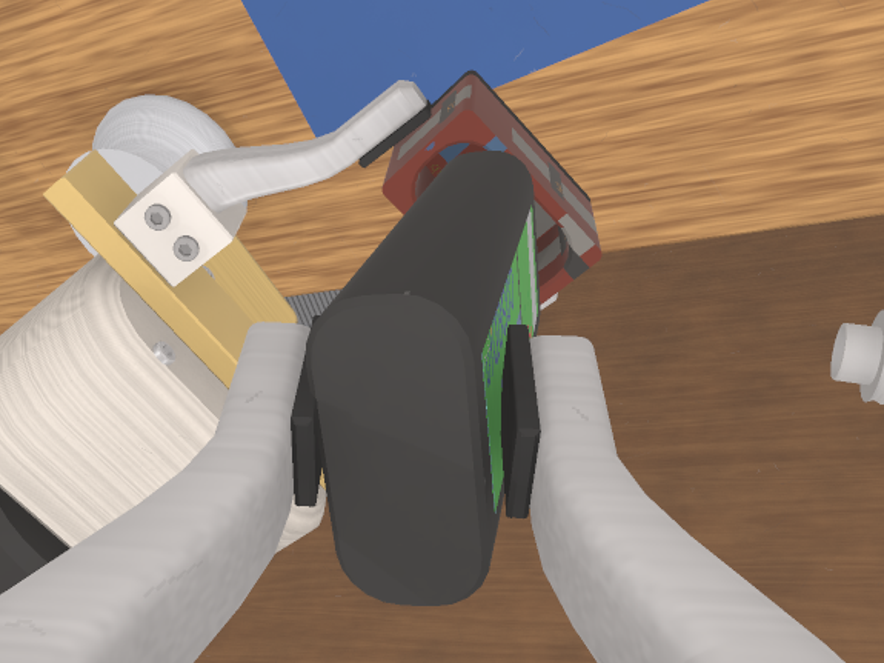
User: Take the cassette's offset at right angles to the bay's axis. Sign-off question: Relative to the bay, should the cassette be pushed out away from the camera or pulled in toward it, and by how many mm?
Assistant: Out away from the camera, 8.7 mm

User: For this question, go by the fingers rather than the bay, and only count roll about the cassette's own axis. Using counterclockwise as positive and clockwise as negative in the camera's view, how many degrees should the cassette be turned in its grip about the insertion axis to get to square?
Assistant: -9°

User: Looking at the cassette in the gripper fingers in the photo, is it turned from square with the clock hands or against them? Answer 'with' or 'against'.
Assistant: against

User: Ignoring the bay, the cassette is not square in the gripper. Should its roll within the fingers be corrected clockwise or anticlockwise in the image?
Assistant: Clockwise

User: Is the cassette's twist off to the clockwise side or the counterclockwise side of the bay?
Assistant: clockwise

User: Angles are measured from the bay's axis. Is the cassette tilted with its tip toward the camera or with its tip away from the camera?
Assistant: It's tilted 9° with its tip away from the camera.

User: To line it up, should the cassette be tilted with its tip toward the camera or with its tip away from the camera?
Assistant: Tilt it 9° with its tip toward the camera.

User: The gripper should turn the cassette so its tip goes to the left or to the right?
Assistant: So the tip goes to the left.
